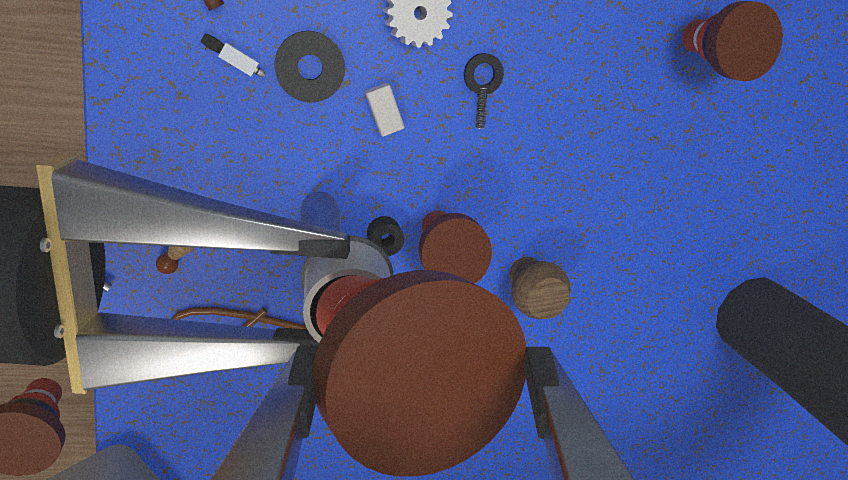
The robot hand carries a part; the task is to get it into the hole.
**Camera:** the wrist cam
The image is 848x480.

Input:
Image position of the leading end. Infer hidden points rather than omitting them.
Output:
(351, 310)
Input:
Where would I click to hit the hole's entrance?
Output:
(351, 311)
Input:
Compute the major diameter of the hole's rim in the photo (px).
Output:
82
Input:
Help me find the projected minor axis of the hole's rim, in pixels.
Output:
72
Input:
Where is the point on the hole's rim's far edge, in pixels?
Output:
(354, 346)
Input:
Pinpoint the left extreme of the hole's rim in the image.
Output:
(310, 316)
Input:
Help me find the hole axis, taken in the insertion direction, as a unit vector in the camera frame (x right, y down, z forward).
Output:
[-0.16, -0.37, 0.91]
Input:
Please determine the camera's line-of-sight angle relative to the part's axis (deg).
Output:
25
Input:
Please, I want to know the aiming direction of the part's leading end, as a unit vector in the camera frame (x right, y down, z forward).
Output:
[-0.43, -0.18, 0.88]
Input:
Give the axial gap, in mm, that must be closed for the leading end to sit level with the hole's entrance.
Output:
7 mm
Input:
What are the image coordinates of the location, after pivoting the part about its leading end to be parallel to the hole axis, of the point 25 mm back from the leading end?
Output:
(354, 347)
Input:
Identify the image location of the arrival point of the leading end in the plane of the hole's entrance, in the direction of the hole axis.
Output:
(350, 301)
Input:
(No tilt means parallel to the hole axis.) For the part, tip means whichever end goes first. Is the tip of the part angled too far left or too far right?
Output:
Too far left
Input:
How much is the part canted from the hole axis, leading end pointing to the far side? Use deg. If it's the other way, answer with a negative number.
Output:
+9
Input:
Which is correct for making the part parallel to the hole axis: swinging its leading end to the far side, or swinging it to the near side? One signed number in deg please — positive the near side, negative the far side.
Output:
+9
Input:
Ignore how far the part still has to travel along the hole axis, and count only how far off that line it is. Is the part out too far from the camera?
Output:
No
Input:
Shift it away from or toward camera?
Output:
Away
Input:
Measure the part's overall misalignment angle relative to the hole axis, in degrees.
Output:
19
